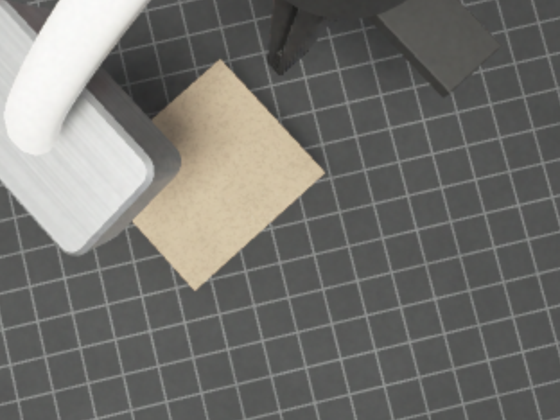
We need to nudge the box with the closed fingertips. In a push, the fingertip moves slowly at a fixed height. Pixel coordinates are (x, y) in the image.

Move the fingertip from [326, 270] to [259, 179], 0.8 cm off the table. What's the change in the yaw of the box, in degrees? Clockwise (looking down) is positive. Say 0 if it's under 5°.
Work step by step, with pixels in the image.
In the image, it goes mostly up.
The center of mass is at [207, 178].
The push's line passes right of the center of mass.
Pushing up, right of the center of mass, turns it counterclockwise.
Answer: -13
